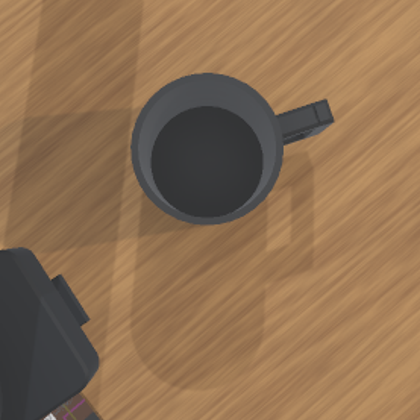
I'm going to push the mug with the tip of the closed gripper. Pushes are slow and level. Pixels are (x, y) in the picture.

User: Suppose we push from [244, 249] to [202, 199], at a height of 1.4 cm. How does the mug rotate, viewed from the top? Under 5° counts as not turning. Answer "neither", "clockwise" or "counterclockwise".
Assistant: clockwise
